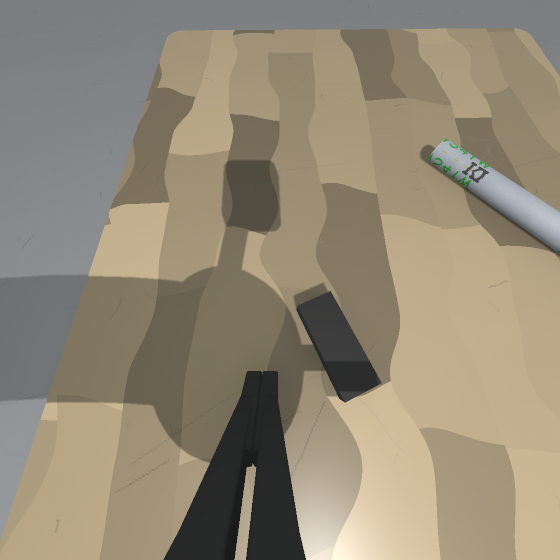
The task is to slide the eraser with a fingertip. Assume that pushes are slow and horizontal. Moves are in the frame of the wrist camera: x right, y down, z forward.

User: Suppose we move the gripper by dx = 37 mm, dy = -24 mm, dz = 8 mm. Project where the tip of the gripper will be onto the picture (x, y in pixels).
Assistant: [330, 327]

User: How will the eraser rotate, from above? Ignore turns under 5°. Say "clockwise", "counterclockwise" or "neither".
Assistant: clockwise
